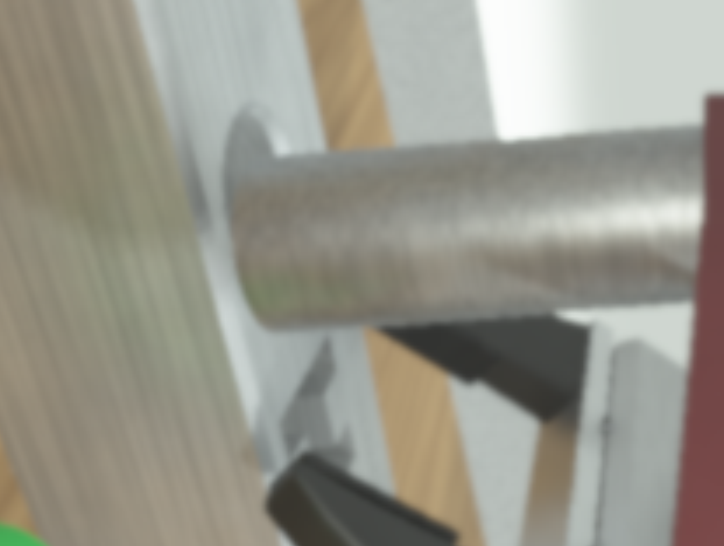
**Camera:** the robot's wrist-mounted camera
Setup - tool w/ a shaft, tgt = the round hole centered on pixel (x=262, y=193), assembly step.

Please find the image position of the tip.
(272, 245)
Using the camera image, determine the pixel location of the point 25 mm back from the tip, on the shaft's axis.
(451, 232)
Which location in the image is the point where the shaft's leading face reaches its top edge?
(263, 156)
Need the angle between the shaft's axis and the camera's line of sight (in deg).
67
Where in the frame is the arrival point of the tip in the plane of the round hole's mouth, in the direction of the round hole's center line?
(203, 247)
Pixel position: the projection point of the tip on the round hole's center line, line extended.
(323, 191)
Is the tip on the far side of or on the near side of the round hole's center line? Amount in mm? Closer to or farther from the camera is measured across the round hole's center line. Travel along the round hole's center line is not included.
22.2 mm to the near side
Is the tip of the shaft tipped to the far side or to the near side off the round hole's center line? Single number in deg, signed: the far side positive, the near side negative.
+2
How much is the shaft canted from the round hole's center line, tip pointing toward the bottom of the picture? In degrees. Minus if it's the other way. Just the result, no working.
+2
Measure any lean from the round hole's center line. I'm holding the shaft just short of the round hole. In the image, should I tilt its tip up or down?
Up
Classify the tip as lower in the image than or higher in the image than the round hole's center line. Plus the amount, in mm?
7.8 mm lower
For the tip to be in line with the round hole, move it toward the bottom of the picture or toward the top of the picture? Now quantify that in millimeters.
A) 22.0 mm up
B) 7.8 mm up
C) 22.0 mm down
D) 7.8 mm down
B
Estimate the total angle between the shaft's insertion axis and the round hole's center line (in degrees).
3
